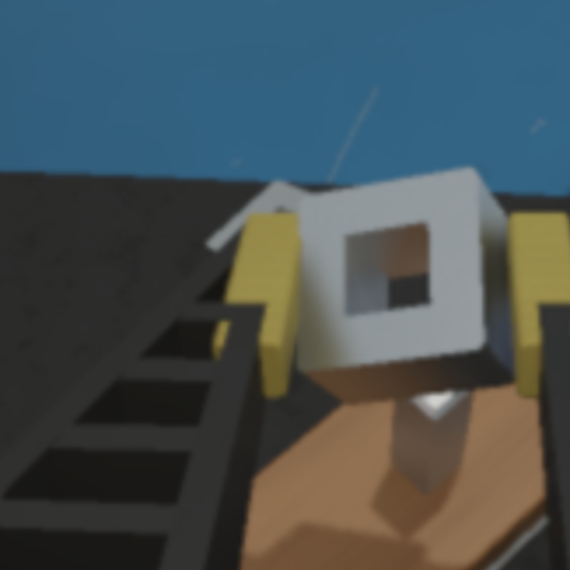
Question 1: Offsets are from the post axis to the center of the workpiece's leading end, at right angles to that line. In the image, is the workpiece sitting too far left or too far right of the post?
Left
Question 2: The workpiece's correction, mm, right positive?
2.1 mm
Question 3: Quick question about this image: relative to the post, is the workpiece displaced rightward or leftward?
It's displaced leftward.
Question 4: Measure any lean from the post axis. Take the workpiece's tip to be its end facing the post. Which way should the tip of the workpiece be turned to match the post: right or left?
Left
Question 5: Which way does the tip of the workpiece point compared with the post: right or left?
Right
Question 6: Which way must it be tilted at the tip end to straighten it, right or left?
left
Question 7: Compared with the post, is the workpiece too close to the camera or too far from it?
Too close
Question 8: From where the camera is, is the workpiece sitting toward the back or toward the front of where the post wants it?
front
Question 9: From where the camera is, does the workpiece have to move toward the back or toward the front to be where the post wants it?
back
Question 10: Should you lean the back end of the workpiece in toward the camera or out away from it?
away
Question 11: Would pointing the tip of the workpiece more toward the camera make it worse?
No
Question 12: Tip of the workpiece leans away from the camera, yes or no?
Yes
